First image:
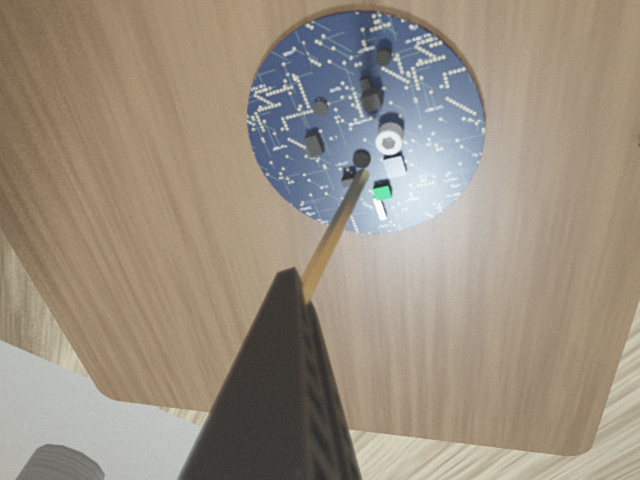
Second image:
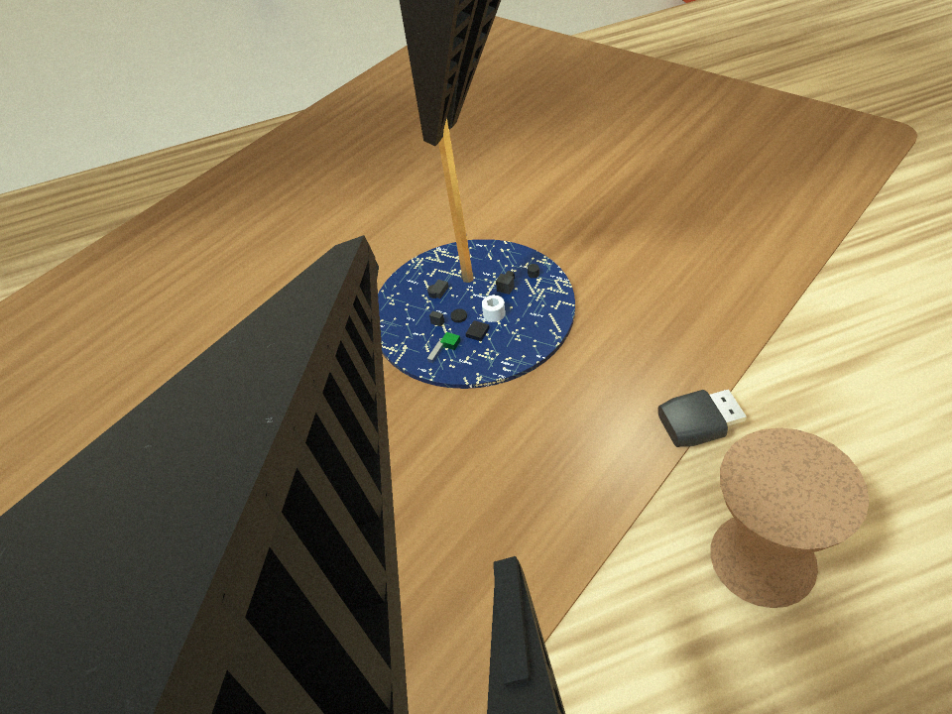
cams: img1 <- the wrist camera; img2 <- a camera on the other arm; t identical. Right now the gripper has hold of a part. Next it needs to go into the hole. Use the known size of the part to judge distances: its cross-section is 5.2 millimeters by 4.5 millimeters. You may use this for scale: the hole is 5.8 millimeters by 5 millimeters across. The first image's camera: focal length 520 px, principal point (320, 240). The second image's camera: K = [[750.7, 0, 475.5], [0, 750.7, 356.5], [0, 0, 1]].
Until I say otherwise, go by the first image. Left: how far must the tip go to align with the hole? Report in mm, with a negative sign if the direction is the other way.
-5.8
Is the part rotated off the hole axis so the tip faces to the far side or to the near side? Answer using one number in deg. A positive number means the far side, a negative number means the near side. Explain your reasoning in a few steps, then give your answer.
Tip at (363, 174)
50 mm back along its center line: (323, 254)
If it were straight, that would be at (337, 262)
The difference has a component of 3.3 px to the near side
At about 2.62 px/mm, that's 3.3 / 2.62 = 1.3 mm
Its rear end leans asin(1.3 / 50) = 1° that way, so its tip points to the far side
Final answer: 1
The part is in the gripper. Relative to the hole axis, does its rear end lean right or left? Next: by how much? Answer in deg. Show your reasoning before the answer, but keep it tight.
Tip at (363, 174)
50 mm back along its center line: (323, 254)
If it were straight, that would be at (337, 262)
The difference has a component of 15.9 px left
At about 3.48 px/mm, that's 15.9 / 3.48 = 4.6 mm
Its rear end leans asin(4.6 / 50) = 5° that way, so its tip points right
Final answer: left, 5 degrees
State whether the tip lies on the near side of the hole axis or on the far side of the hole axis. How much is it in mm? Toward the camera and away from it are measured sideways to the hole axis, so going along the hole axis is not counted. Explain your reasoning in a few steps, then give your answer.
The first image: tip at (363, 174), hole at (388, 143)
The second image: tip at (468, 279), hole at (492, 302)
Let g be the gap along the axis, d the offset away from the first image's camera, and s the offset to the right in the first image
s ≈ -5.8 mm
In the first image it looks 12.6 mm out along the axis: 0.46 g + 0.89 d + 0.03 s = 12.6
In the second image it looks 10.8 mm out along the axis: 0.72 g - 0.34 d - 0.6 s = 10.8
Solving: g = 13.6 mm, d = 7.3 mm
Final answer: far side, 7.3 mm
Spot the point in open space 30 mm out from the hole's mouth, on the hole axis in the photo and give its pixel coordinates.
(378, 185)
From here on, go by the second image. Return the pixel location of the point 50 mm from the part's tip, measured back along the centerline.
(450, 175)
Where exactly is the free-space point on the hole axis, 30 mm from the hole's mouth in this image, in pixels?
(486, 249)
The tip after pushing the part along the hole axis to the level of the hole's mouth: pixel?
(471, 302)
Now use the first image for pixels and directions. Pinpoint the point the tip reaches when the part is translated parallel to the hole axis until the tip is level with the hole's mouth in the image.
(369, 156)
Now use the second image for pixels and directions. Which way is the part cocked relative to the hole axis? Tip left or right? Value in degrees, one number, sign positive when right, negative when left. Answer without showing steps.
1
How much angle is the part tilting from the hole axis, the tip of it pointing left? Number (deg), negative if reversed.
-1
